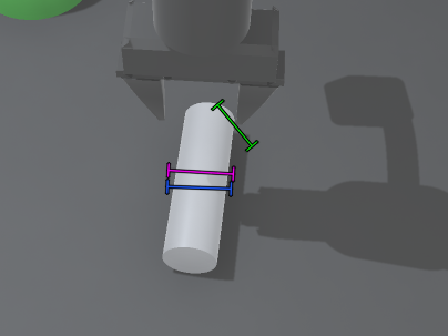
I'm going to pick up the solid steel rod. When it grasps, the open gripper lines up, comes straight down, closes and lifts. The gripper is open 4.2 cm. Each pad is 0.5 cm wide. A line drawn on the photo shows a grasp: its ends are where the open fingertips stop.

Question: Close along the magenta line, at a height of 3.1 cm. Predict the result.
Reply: It slips out of the fingers as they lift.
